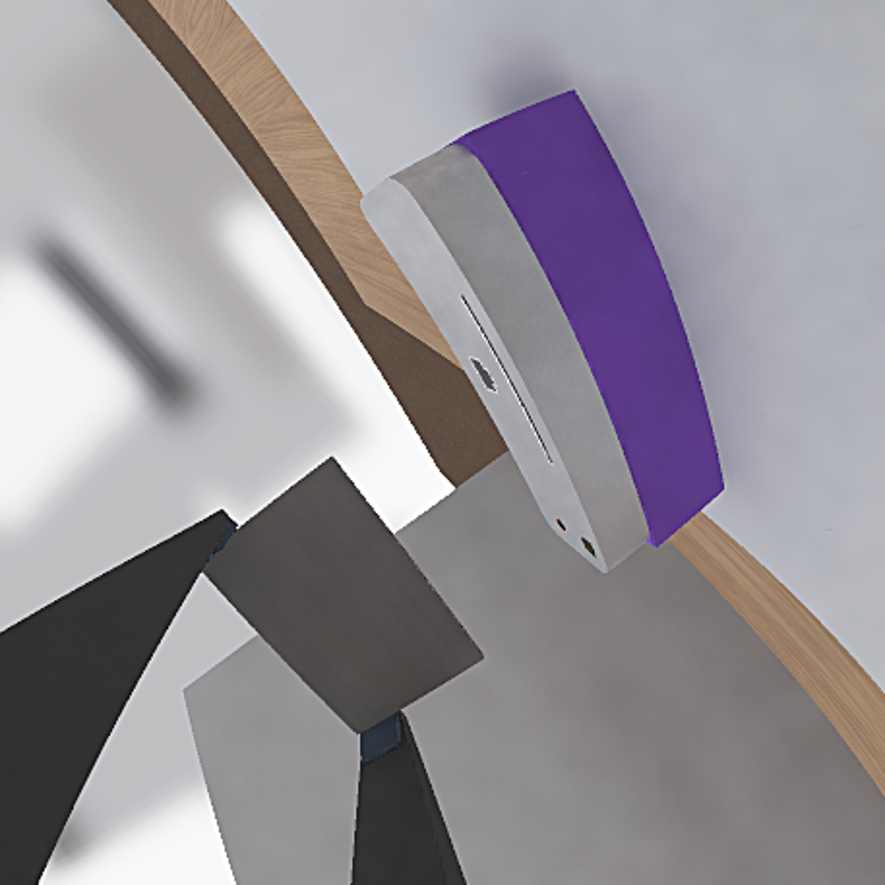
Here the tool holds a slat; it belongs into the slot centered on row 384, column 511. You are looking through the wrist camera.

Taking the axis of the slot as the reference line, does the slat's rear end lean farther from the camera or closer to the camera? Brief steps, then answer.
If it were straight, the slat would be seen about 92° from end-on
It's seen about 97° from end-on
Its rear end leans 97 - 92 = 5° farther from the camera, so its leading end points closer to the camera
Answer: farther
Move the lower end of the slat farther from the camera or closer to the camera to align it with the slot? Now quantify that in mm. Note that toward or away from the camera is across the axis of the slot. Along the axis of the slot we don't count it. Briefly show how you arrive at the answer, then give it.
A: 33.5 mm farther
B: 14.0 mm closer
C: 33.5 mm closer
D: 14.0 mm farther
Leading end at (416, 564), slot at (511, 384)
Gap along the axis ≈ 53.0 mm
Pushed straight in, it lands at (598, 430)
Its miss has a component of 43.9 px closer to the camera
Scale that way ≈ 1.31 px/mm
Offset = 43.9 / 1.31 = 33.5 mm
Answer: A
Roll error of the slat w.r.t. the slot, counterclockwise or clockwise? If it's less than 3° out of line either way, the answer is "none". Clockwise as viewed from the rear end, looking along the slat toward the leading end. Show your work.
Across its leading end, its midline runs from (333, 457) to (483, 654)
Matched to the slot, that would run from (334, 465) to (476, 639)
So it's rolled about 12° counterclockwise
Answer: counterclockwise
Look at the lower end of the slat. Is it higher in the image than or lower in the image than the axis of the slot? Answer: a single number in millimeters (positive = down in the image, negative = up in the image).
22.5
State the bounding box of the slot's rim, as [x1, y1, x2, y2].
[459, 296, 553, 464]
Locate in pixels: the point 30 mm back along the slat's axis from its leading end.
(310, 636)
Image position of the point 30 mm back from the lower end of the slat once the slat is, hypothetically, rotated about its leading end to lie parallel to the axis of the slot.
(309, 641)
